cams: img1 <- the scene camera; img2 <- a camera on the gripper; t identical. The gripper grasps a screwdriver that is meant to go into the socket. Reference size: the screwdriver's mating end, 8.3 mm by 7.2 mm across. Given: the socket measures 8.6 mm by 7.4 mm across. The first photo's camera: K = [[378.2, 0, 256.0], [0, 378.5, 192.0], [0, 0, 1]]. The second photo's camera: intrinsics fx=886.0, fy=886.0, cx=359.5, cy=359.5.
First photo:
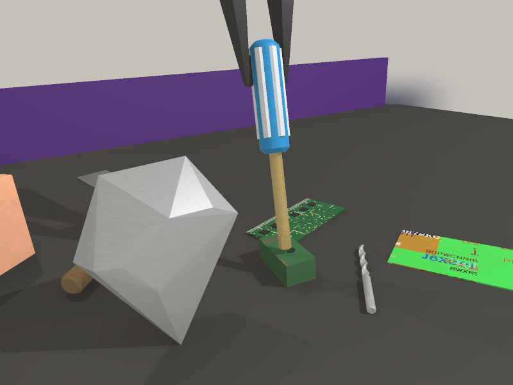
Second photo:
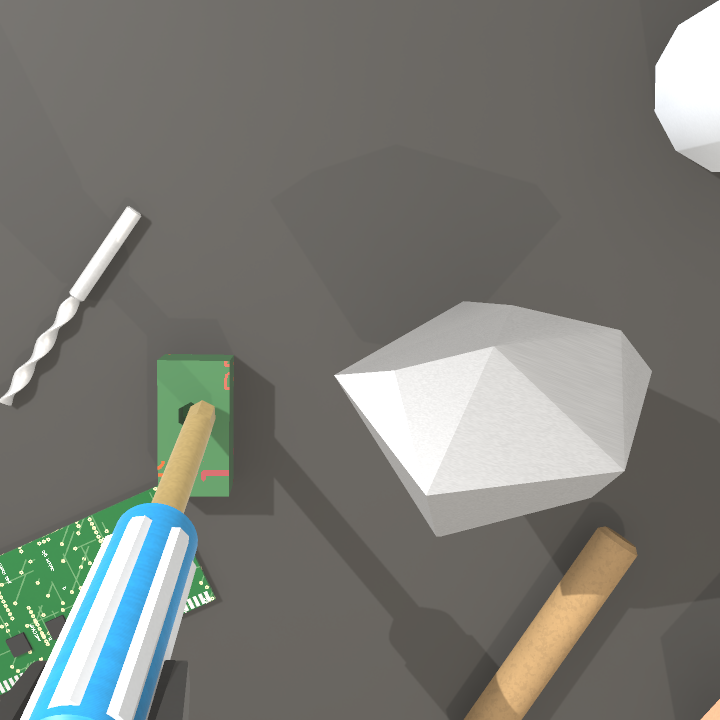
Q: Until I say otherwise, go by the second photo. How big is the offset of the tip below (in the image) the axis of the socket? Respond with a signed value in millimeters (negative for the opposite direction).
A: -1.8
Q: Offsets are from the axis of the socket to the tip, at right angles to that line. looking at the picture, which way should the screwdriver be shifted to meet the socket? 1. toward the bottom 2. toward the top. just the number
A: 1
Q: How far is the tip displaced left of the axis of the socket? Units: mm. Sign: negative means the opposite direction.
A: -4.2
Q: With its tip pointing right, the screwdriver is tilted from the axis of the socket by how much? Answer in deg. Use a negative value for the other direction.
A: 3
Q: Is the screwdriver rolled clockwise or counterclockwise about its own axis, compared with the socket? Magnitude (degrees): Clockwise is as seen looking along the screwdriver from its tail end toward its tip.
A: 2° counterclockwise
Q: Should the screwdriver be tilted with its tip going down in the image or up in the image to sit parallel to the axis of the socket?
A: Down
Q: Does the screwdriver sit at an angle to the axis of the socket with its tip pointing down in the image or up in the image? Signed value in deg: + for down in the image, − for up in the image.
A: -15
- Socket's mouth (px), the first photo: (289, 249)
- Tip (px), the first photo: (285, 248)
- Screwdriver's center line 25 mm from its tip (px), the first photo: (281, 211)
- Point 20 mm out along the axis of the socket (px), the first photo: (289, 223)
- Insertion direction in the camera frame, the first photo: [0.05, 0.93, 0.36]
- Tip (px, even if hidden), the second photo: (203, 411)
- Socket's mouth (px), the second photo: (190, 415)
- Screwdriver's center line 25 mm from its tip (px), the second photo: (188, 451)
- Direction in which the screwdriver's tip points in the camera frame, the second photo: [0.00, -0.38, 0.92]
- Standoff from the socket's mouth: 3.1 mm
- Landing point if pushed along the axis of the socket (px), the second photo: (204, 410)
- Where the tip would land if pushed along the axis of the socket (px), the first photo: (285, 252)
